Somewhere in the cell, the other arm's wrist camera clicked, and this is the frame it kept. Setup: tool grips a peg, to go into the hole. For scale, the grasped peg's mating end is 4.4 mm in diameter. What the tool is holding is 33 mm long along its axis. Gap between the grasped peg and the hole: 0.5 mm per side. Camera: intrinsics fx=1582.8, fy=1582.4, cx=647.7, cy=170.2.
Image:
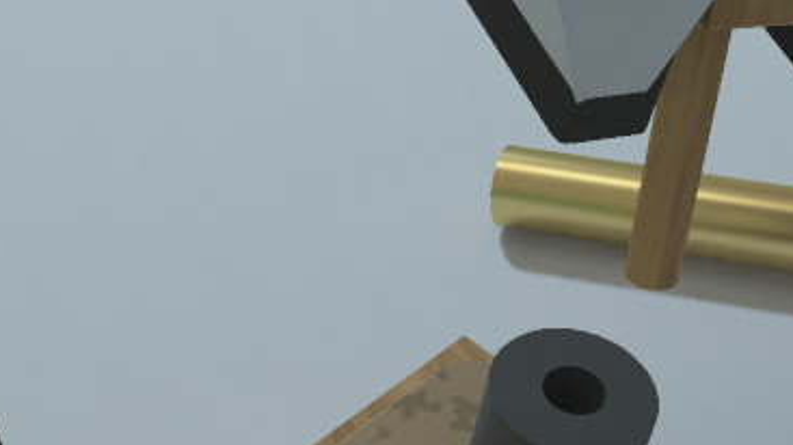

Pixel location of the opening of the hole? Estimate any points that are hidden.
(574, 390)
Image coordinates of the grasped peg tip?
(651, 274)
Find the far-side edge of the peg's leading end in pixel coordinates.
(656, 260)
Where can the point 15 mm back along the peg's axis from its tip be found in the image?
(684, 111)
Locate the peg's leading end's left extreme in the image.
(624, 268)
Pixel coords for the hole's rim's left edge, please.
(543, 380)
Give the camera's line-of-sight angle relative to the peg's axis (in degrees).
56
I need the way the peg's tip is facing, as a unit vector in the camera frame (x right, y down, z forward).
[-0.16, 0.85, 0.50]
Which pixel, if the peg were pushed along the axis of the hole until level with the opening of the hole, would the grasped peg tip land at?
(619, 370)
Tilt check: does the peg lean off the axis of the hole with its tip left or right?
Right
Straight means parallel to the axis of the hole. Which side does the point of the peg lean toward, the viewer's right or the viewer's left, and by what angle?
The viewer's right, 6°
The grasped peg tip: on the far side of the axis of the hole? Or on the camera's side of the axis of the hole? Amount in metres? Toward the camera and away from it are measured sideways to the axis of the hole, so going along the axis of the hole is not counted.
0.0039 m to the far side
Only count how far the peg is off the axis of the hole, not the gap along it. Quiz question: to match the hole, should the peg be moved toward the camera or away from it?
Toward it
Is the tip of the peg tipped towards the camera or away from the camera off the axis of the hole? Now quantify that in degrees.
6° towards
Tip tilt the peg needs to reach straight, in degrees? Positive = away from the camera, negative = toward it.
+6°
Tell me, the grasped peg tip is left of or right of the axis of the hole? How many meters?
0.0030 m right
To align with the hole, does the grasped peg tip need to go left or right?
Left
